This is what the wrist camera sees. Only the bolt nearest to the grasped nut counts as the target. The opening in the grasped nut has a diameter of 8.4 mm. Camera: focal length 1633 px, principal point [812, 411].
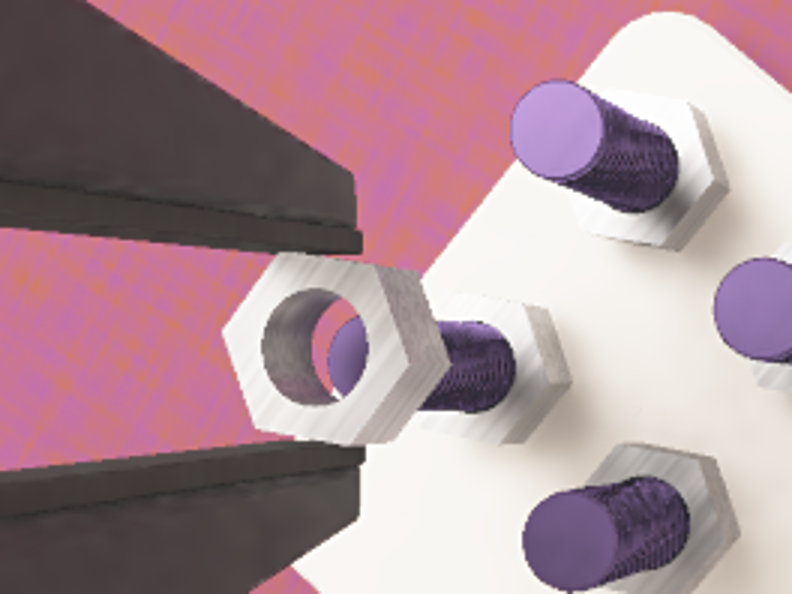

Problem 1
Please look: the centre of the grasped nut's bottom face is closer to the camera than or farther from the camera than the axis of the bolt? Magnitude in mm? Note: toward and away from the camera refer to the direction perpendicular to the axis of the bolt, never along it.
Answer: 1.7 mm closer

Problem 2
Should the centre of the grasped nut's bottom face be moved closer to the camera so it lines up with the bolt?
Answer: No

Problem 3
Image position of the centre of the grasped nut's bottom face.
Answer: [362, 349]

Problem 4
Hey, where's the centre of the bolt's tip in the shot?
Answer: [371, 361]

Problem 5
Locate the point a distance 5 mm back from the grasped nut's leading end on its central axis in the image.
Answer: [327, 348]

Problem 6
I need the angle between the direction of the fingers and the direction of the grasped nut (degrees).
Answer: 2

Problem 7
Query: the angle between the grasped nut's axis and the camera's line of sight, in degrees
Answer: 29

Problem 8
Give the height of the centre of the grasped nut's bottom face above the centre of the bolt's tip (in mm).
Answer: 5.1

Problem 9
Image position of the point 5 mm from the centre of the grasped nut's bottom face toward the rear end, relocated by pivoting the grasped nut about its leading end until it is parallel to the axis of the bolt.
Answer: [330, 347]

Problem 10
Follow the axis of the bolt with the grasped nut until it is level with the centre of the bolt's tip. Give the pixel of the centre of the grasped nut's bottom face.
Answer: [392, 351]

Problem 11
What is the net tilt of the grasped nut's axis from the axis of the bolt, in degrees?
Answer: 3
